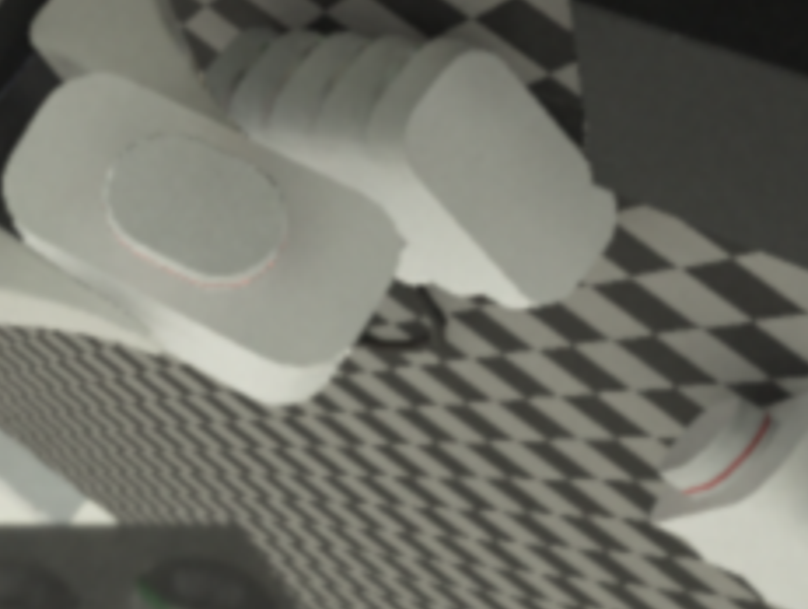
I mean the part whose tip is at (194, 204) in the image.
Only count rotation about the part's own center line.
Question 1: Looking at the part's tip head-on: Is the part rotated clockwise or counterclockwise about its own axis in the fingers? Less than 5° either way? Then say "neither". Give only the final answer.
counterclockwise
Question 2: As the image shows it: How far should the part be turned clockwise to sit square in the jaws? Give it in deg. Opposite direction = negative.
8
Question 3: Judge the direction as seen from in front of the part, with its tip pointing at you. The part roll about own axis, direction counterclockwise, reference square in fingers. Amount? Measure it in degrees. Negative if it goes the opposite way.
8
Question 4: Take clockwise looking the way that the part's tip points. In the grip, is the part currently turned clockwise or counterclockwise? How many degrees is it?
clockwise, 8°
